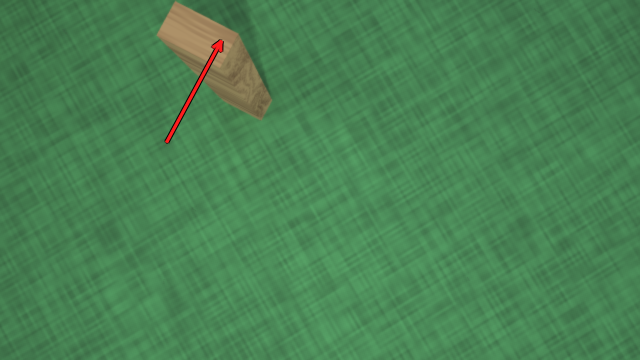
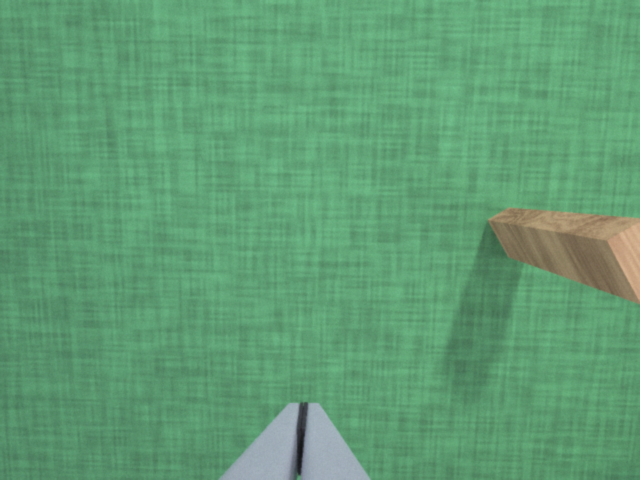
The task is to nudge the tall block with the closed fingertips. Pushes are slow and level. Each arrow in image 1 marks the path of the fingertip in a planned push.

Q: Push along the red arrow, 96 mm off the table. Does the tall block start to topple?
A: Yes
